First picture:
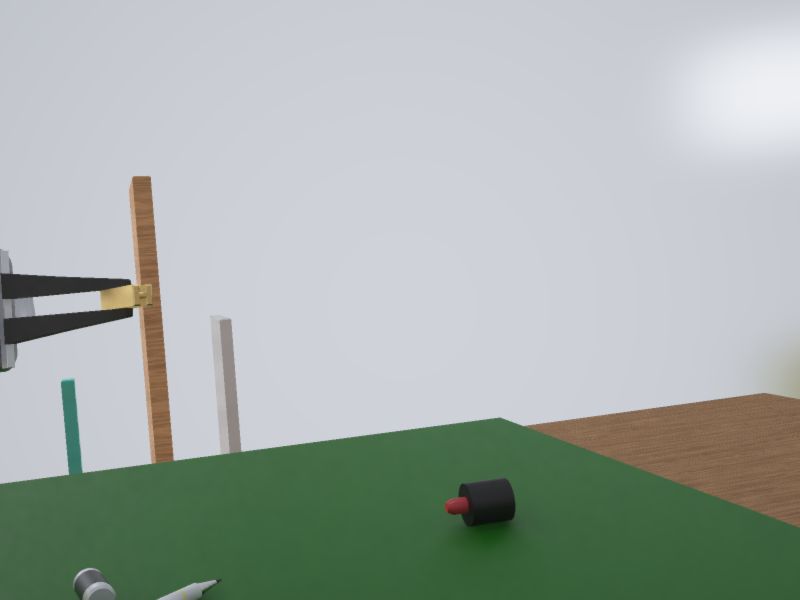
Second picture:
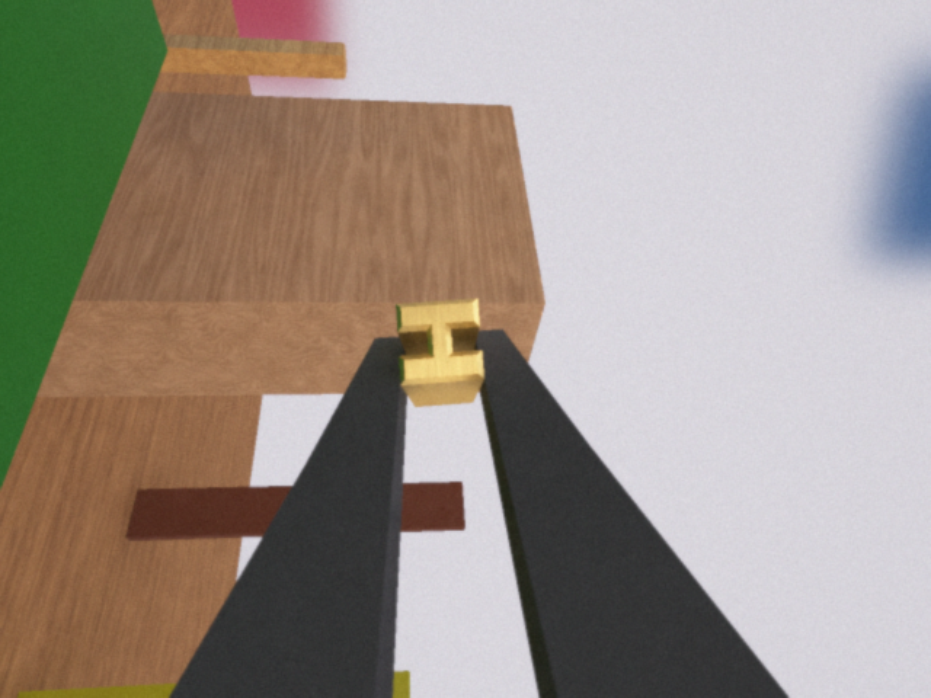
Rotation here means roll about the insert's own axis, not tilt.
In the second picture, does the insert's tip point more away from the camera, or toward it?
Away
